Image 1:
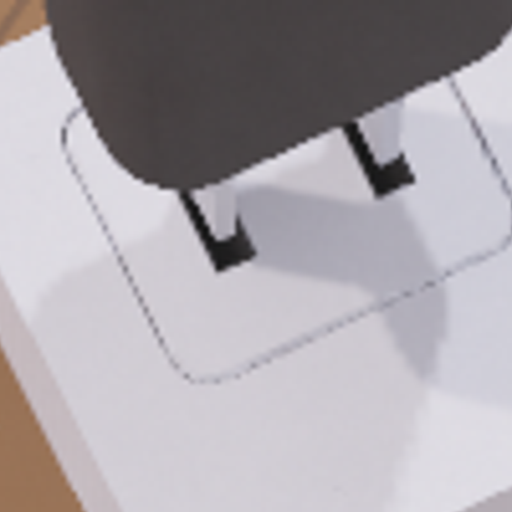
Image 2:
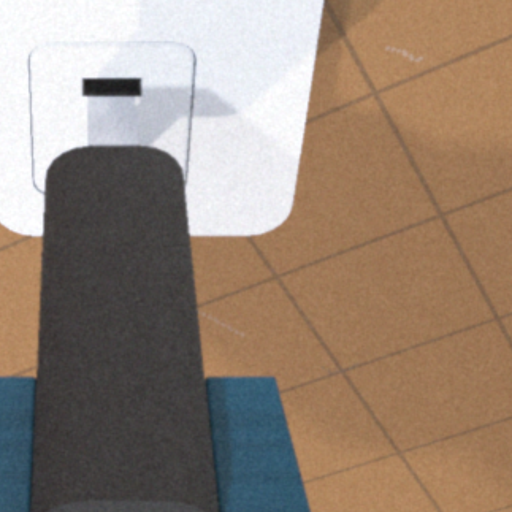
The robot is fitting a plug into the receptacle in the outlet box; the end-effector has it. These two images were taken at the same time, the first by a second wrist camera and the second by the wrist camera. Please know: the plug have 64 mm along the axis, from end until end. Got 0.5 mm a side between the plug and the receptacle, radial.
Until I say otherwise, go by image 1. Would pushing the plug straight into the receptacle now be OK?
Yes. It's lined up and straight, so slide it straight in.
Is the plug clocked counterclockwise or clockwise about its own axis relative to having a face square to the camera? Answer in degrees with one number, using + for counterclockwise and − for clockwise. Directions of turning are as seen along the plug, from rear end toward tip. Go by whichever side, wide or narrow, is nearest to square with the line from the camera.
27.1
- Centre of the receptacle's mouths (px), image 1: (292, 177)
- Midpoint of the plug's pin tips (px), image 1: (287, 162)
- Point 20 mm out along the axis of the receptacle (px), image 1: (294, 3)
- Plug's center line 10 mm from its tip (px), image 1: (287, 79)
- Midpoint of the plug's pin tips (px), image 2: (110, 135)
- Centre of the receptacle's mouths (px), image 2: (110, 123)
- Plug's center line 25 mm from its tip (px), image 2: (114, 274)
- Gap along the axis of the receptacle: 2.1 mm
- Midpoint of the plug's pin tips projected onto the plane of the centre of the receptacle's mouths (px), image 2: (110, 125)
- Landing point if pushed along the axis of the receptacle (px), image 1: (287, 178)
